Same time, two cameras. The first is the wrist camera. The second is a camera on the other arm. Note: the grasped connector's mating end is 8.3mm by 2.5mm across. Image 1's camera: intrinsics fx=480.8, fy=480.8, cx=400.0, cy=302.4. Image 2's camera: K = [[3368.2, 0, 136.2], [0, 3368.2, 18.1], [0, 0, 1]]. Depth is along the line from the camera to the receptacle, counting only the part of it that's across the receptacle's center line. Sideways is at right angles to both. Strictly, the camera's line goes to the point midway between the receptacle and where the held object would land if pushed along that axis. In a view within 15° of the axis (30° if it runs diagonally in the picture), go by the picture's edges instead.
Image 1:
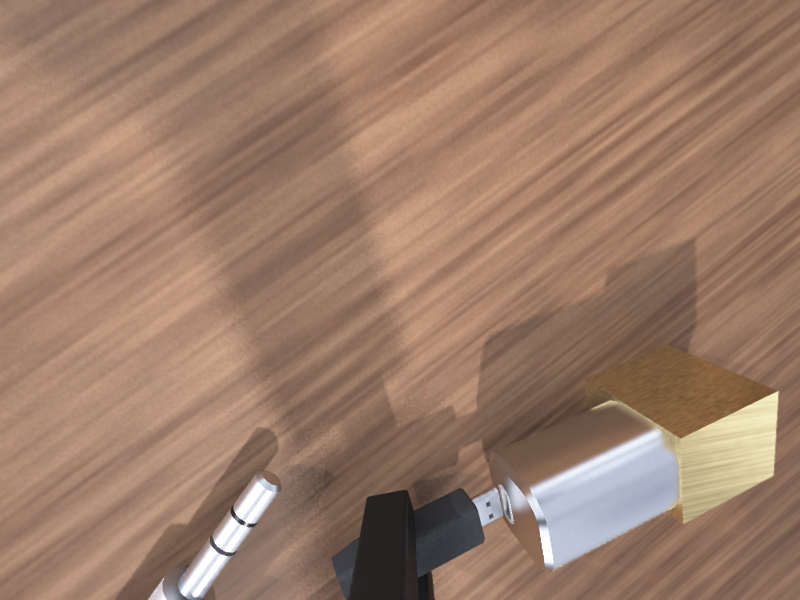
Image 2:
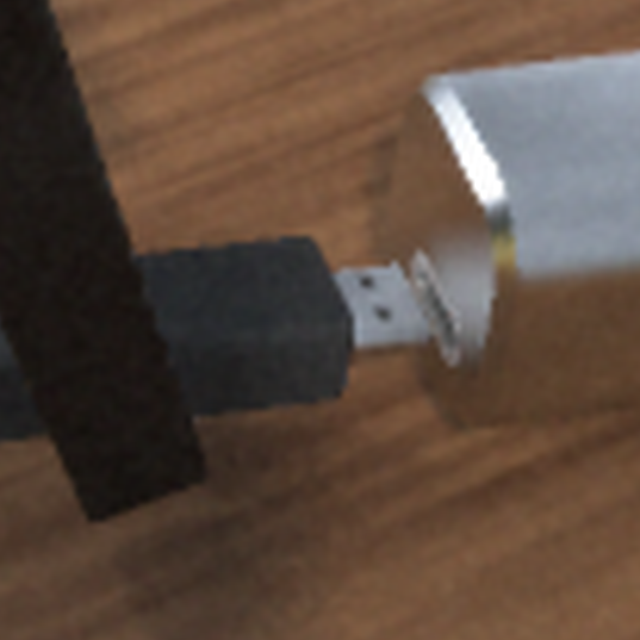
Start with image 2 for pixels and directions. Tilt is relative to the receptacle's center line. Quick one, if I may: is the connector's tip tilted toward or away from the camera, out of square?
Away
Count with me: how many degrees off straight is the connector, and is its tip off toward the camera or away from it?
1.7 degrees, away from the camera.
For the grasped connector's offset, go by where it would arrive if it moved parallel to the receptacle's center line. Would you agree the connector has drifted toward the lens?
No
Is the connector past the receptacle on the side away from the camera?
Yes
